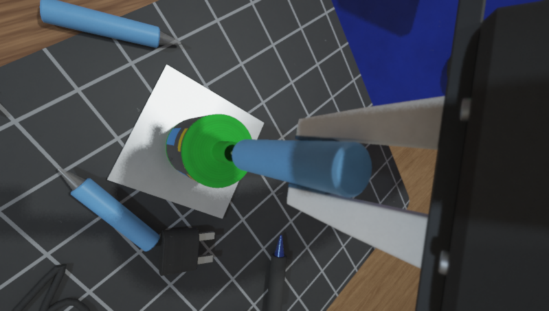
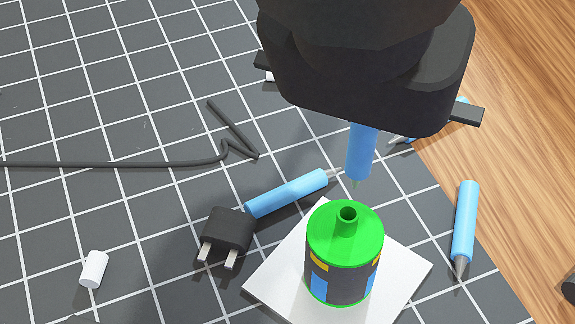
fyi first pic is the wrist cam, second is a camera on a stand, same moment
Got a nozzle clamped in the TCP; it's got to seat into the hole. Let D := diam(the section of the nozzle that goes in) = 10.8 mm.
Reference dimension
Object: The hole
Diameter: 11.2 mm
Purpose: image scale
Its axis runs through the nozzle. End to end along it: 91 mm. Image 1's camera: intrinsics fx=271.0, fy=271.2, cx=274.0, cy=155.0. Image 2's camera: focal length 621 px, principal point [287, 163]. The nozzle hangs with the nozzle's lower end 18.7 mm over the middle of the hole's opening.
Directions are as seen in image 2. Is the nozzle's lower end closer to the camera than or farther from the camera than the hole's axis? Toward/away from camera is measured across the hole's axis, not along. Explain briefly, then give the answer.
Image 2: leading end at [354, 187], hole at [348, 213]
Image 1: leading end at [232, 153], hole at [232, 153]
Let g be the gap along the axis, d the offset away from image 2's camera, and s the offset to the right in image 2
s ≈ 1.6 mm
In image 2 it looks 16.7 mm out along the axis: 0.56 g + 0.83 d = 16.7
In image 1 it looks 0.1 mm out along the axis: 0.39 g - 0.91 d - 0.18 s = 0.1
Solving: g = 18.6 mm, d = 7.6 mm
Final answer: Farther
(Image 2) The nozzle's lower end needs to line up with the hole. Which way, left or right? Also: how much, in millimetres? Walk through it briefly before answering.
Leading end at [354, 187], hole at [348, 213]
Gap along the axis ≈ 18.7 mm
Pushed straight in, it lands at [351, 204]
Its miss has a component of 2.4 px right
Scale that way ≈ 1.52 px/mm
Offset = 2.4 / 1.52 = 1.6 mm
Final answer: 1.6 mm left
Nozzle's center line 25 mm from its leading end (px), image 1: [252, 155]
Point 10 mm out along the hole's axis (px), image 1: [238, 154]
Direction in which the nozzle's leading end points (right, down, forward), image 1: [-0.52, -0.06, 0.85]
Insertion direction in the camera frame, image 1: [-0.52, -0.07, 0.85]
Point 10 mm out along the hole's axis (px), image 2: [349, 204]
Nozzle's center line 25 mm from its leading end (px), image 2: [358, 163]
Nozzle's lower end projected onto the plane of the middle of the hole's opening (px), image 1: [221, 151]
